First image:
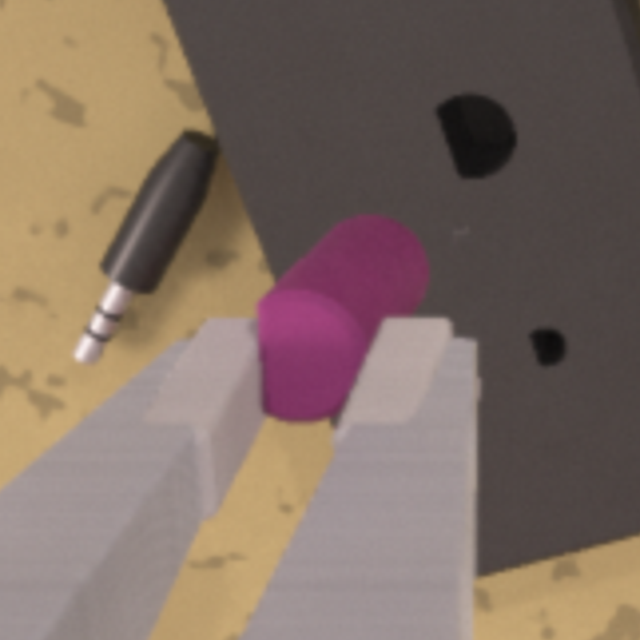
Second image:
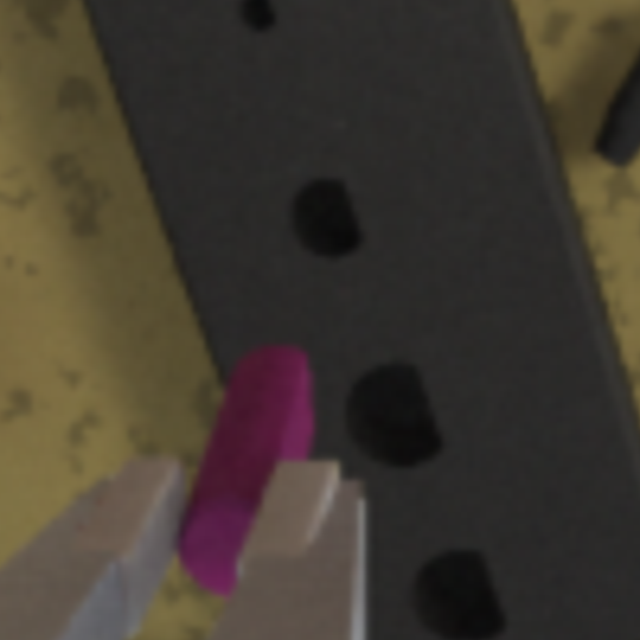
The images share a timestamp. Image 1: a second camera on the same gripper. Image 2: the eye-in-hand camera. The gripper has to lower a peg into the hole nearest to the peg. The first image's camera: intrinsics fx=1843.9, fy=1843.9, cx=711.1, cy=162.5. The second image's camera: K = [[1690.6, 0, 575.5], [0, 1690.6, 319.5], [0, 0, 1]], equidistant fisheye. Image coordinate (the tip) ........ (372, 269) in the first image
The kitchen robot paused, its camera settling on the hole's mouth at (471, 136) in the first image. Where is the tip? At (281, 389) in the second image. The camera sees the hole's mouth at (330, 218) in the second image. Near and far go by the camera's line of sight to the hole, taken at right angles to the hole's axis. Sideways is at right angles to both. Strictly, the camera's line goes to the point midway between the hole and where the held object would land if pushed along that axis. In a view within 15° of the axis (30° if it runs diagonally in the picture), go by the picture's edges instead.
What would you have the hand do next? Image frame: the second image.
Tilt the peg's tail end 5 deg to the left and 7 deg toward the viewer, pivoting on its tip. Turn it 17 deg anticlockwise, as seen from its tail end. Shift the peg 3.8 mm to the left and 2.3 mm toward the viewer. Then guide it straight in.

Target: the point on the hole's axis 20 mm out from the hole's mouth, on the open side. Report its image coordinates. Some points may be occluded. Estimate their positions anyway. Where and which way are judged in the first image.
(449, 190)

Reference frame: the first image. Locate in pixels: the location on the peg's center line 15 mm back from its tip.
(338, 310)

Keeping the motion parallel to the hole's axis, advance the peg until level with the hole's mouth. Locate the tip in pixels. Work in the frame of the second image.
(349, 246)

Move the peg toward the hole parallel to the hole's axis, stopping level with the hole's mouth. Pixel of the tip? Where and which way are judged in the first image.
(451, 106)

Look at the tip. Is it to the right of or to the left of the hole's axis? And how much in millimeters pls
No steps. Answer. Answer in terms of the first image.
3.7 mm left

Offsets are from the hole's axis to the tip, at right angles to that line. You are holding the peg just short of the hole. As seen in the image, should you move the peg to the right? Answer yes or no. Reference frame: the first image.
Yes

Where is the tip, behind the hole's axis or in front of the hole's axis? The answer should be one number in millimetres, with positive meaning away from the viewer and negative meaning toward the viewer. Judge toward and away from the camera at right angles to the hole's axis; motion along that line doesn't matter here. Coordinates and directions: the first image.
-2.5

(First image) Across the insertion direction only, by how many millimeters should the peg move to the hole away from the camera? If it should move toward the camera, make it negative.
+2.5 mm
